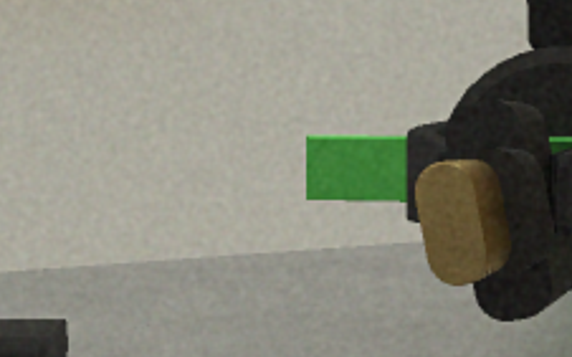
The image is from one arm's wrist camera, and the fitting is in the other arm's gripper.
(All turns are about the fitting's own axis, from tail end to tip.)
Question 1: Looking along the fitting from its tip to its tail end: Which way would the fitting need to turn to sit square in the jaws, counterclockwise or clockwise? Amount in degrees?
12° clockwise
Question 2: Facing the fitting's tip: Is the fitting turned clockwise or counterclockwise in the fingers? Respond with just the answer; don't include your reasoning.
Counterclockwise
